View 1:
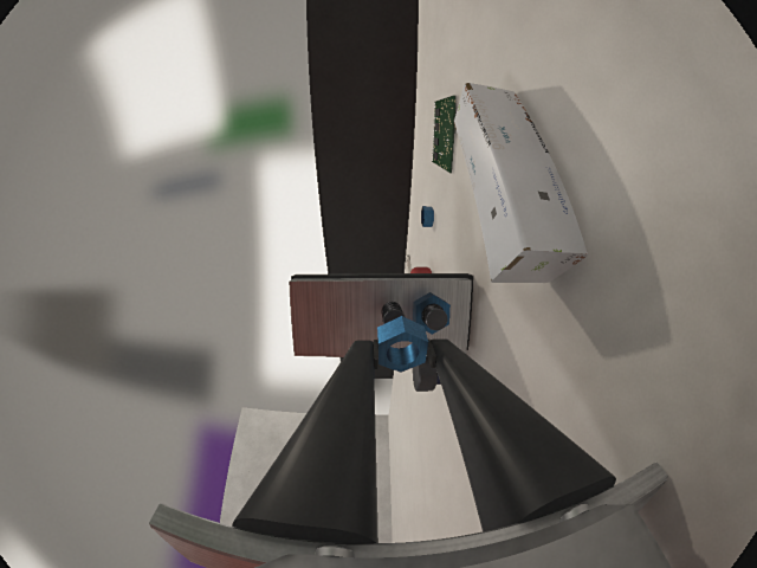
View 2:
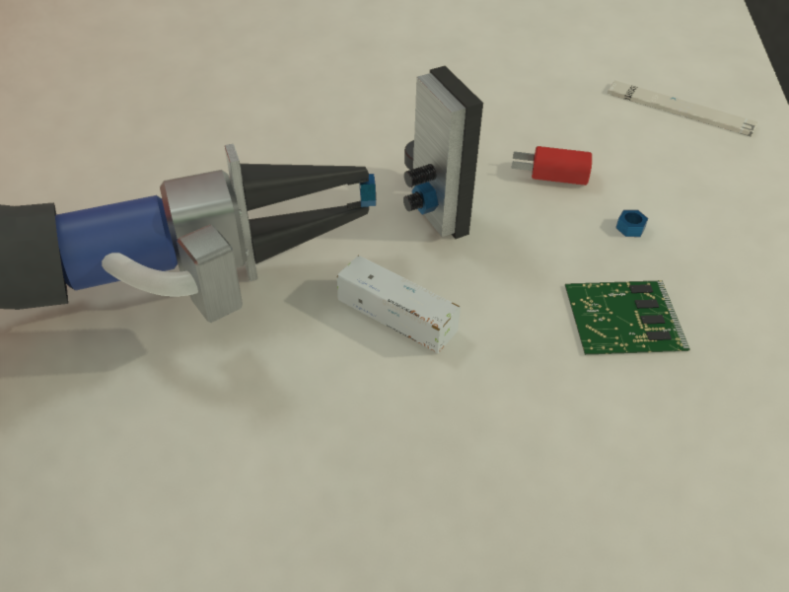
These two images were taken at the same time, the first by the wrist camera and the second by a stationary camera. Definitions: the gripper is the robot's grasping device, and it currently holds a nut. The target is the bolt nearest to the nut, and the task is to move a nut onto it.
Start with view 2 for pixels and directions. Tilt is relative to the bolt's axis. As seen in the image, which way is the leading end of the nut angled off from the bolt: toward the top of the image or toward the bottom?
bottom
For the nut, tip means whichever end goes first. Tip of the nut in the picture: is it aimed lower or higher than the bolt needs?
lower
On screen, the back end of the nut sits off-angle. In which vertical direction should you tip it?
Down
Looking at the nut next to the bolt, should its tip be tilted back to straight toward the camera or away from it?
Its tip should be tilted back away from the camera.
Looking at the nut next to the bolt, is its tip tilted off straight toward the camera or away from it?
Its tip is tilted off toward the camera.
